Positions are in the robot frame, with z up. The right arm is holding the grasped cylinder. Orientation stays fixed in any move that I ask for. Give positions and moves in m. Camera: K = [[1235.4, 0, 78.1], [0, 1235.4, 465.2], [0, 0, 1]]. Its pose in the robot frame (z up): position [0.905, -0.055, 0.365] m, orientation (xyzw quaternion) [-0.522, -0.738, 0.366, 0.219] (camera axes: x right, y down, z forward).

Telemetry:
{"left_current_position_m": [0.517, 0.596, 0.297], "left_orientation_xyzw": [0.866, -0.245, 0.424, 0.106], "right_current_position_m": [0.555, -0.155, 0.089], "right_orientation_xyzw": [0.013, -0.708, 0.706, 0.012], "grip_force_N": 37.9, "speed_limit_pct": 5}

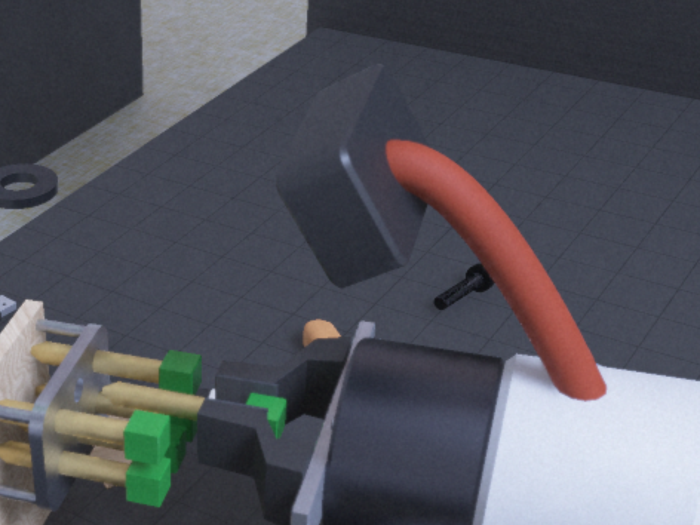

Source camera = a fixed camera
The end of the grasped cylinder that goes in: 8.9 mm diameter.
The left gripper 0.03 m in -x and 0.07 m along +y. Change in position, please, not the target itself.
[-0.030, 0.070, 0.000]
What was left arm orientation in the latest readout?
[0.866, -0.245, 0.424, 0.106]
